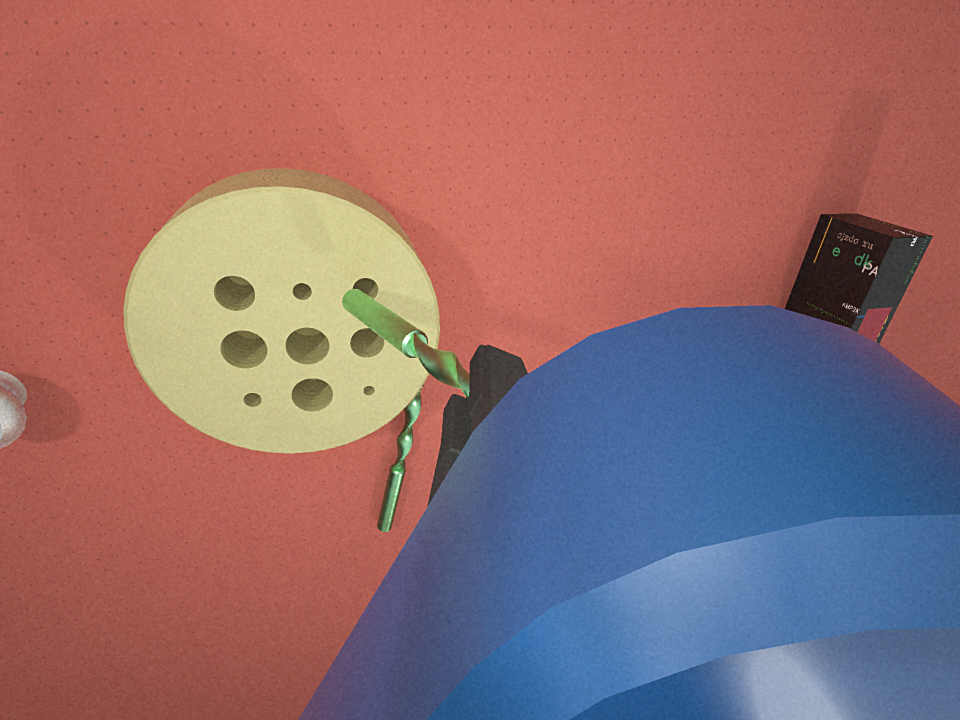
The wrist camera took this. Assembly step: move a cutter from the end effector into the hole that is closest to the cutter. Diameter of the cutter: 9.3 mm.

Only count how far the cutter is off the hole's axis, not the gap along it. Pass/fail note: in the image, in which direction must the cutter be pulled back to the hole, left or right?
Right
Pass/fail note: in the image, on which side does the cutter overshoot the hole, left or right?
Left
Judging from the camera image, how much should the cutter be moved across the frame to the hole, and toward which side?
5.5 mm toward the right
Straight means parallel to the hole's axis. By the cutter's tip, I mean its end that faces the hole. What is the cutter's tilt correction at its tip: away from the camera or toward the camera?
The tip needs 2° toward the camera.
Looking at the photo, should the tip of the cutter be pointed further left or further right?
It should be pointed further right.
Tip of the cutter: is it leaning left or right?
Left.
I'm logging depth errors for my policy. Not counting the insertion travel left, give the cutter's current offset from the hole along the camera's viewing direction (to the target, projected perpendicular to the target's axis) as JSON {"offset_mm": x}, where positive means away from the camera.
{"offset_mm": -2.1}
